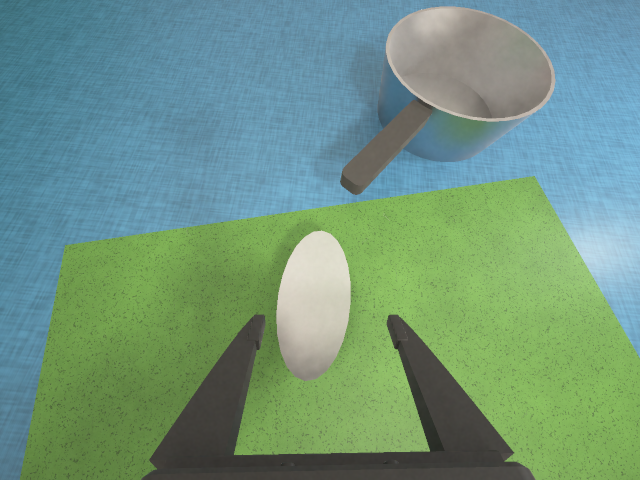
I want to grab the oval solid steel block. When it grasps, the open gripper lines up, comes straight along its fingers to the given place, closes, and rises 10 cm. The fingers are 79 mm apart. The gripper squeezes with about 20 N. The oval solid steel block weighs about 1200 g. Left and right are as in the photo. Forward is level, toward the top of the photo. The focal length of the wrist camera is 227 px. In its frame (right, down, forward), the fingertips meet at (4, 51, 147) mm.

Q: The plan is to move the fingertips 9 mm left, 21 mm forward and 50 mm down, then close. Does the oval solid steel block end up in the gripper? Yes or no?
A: Yes

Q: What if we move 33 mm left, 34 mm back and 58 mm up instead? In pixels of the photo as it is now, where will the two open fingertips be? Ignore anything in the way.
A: (128, 421) and (354, 418)
